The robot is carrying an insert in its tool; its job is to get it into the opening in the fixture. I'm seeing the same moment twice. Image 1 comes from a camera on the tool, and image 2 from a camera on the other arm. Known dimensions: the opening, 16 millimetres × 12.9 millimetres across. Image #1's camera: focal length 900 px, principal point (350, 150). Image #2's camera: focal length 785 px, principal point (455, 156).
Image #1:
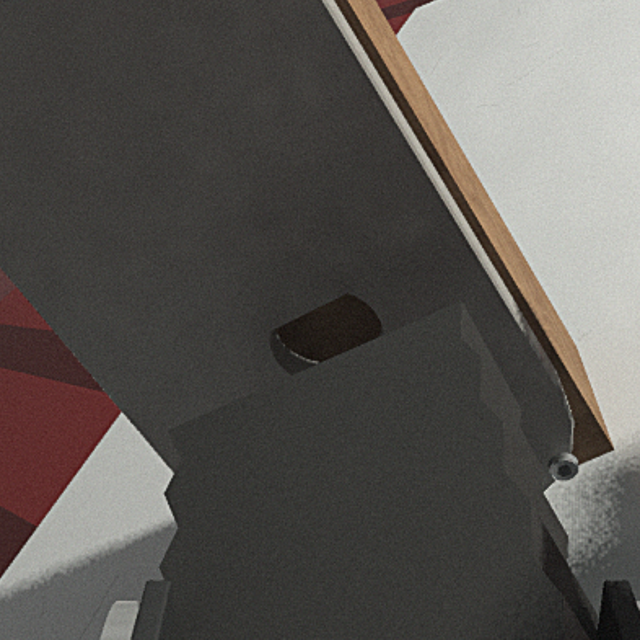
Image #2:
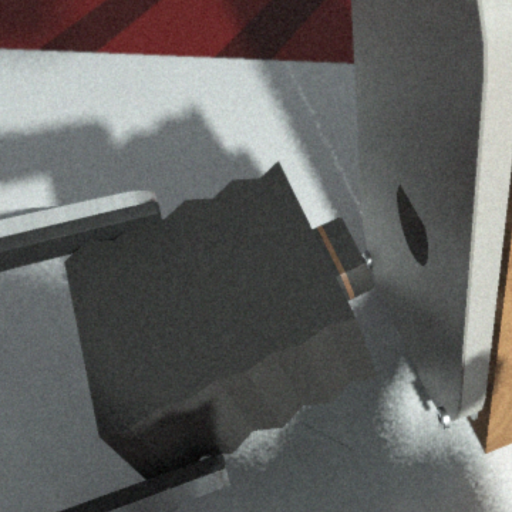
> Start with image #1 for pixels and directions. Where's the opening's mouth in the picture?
(326, 338)

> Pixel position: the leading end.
(343, 383)

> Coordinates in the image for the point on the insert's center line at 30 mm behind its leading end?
(379, 610)

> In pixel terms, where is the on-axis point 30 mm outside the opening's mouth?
(316, 502)

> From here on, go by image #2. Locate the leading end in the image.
(357, 252)

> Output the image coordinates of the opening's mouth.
(412, 224)

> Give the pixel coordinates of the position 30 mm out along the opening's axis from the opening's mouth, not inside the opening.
(251, 268)

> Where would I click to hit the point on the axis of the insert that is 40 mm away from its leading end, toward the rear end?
(137, 354)

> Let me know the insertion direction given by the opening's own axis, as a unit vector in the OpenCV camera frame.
[0.91, -0.23, 0.34]

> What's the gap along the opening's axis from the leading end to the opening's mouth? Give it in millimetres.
11.6 mm

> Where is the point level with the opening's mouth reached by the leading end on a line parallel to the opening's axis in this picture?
(417, 235)

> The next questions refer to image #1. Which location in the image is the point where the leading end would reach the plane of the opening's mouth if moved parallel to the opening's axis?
(345, 330)

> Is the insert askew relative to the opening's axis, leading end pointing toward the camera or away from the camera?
toward

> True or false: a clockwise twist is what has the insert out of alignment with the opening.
True

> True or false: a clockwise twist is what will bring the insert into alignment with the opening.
False

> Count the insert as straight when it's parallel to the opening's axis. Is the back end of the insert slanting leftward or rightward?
It slants rightward.

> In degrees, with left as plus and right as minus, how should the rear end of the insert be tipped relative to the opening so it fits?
+8°

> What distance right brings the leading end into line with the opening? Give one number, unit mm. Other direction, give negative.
-2.5

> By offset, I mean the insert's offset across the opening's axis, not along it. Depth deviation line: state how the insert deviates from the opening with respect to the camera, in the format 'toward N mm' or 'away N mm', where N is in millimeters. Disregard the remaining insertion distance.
toward 1.5 mm

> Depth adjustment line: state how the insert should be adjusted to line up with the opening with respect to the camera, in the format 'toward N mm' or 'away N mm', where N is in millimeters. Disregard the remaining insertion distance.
away 1.5 mm

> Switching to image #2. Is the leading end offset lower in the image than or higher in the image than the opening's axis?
lower

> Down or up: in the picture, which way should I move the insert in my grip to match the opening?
up
